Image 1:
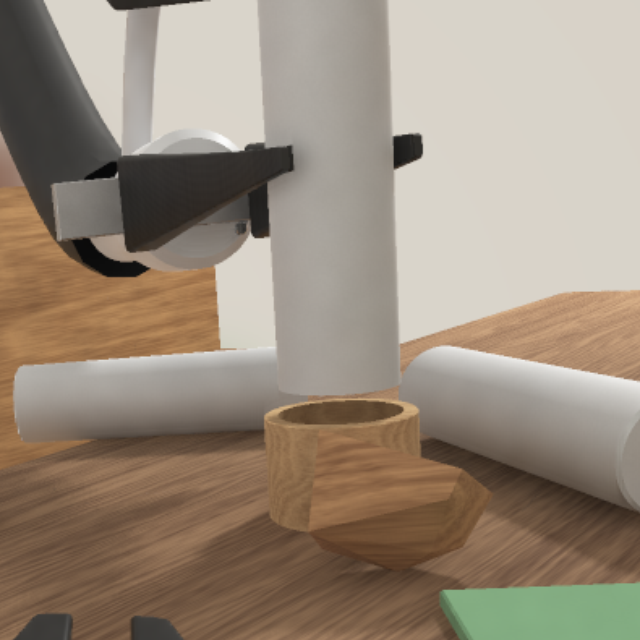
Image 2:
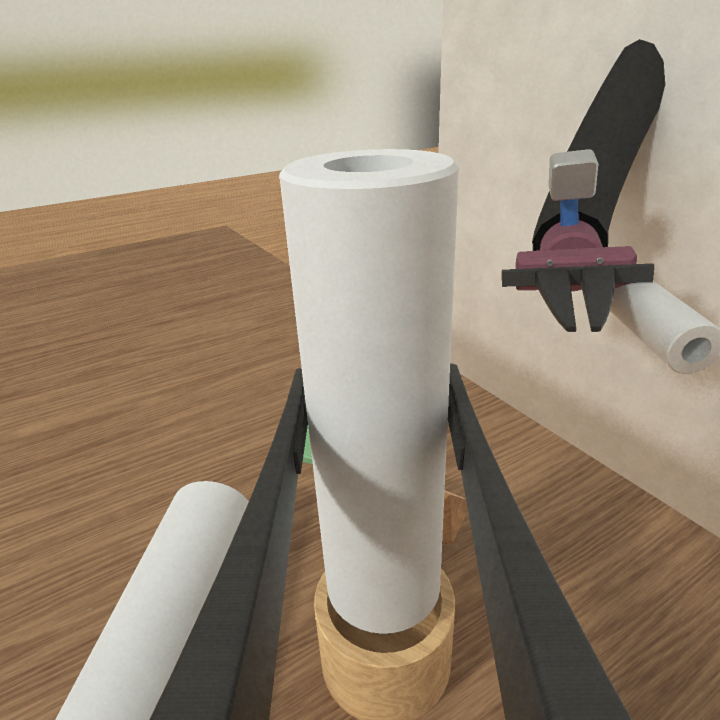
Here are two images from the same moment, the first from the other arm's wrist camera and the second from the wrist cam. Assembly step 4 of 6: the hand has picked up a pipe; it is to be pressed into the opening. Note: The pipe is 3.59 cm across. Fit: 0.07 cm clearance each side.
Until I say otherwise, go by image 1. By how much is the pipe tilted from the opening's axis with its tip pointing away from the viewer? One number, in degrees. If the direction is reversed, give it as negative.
0
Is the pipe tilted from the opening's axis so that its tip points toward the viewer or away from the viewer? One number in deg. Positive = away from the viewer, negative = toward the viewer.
0
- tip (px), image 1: [338, 385]
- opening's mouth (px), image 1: [339, 412]
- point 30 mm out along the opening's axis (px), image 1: [335, 314]
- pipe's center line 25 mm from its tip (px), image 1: [335, 303]
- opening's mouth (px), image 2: [384, 597]
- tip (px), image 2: [383, 579]
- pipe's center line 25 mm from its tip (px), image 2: [381, 523]
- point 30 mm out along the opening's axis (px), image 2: [382, 531]
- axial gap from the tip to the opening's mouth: 8 mm
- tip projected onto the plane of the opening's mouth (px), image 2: [383, 597]
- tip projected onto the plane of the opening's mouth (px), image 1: [340, 412]
